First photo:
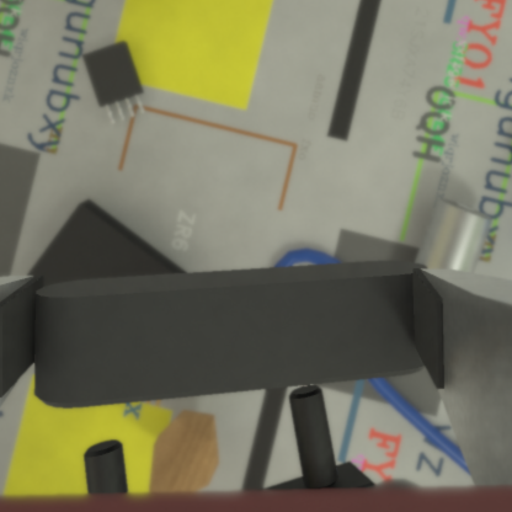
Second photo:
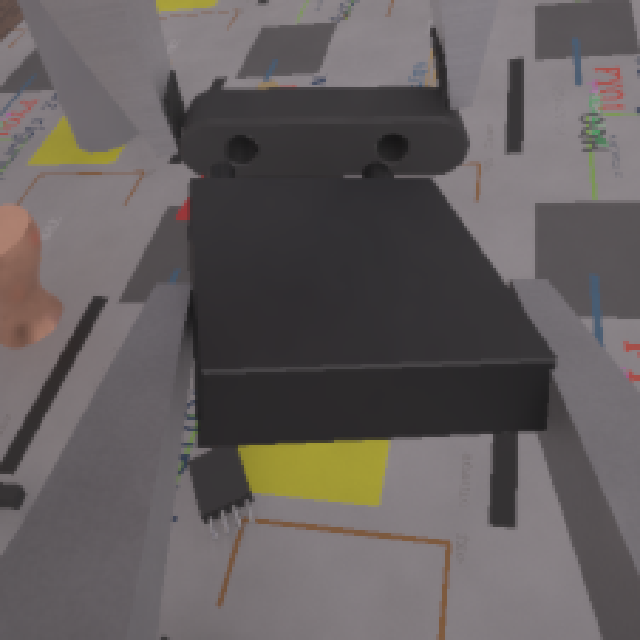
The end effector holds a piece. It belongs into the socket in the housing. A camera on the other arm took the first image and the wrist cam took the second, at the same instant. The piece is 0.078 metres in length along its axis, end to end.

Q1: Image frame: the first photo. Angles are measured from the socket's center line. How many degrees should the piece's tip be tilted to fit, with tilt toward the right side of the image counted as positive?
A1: 8°
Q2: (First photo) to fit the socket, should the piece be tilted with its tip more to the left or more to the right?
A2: right
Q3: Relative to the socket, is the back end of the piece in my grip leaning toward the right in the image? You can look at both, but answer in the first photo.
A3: Yes
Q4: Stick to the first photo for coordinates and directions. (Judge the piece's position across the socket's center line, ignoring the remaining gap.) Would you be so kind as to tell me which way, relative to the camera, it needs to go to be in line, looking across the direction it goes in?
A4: Toward the camera
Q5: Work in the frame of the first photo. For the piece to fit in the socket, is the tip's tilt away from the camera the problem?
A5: Yes
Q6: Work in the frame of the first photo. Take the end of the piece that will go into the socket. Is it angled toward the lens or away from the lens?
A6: Away from the lens
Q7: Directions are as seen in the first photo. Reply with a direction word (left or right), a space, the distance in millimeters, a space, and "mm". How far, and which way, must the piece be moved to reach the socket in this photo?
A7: right 4.4 mm
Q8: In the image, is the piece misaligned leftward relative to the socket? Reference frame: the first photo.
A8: Yes
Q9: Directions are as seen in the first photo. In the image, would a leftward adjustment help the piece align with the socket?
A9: No
